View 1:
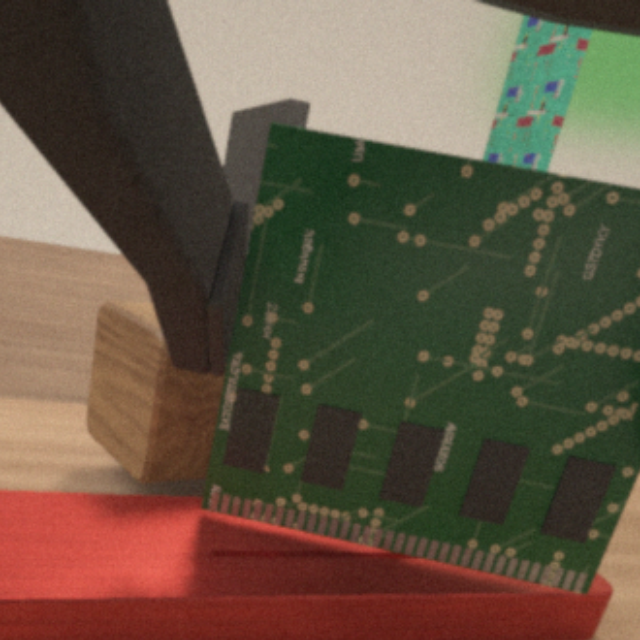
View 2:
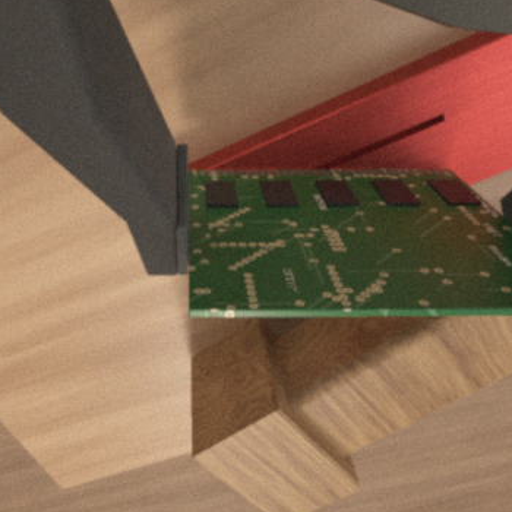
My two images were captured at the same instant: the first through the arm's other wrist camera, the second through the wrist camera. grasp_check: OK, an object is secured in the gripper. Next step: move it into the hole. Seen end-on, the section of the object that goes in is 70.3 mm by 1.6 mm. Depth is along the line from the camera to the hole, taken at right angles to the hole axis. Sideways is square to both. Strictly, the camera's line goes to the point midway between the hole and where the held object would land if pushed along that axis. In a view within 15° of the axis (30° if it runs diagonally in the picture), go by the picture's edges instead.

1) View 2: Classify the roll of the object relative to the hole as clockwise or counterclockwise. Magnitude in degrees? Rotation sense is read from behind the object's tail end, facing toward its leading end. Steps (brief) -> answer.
Across its leading end, its midline runs from (192, 173) to (443, 171)
Matched to the hole, that would run from (203, 220) to (446, 117)
So it's rolled about 25° clockwise
=> clockwise, 25°
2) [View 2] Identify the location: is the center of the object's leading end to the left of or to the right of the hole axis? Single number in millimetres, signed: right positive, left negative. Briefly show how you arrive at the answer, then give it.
Leading end at (317, 172), hole at (310, 173)
Gap along the axis ≈ 1.2 mm
Pushed straight in, it lands at (316, 170)
Its miss has a component of 6.7 px right
Scale that way ≈ 3.89 px/mm
Offset = 6.7 / 3.89 = 1.7 mm
=> 1.7
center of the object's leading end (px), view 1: (389, 549)
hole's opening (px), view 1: (395, 555)
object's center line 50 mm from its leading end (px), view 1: (473, 269)
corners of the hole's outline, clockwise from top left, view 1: (215, 550), (542, 553), (550, 559), (218, 556)
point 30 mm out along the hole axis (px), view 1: (443, 399)
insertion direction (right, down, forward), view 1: [-0.17, 0.91, 0.37]
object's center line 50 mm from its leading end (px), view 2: (370, 267)
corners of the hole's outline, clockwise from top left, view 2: (193, 219), (440, 114), (441, 122), (196, 225)
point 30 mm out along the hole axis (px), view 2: (336, 222)
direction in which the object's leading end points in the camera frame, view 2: [0.01, -0.58, 0.82]
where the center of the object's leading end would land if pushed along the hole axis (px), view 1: (387, 555)
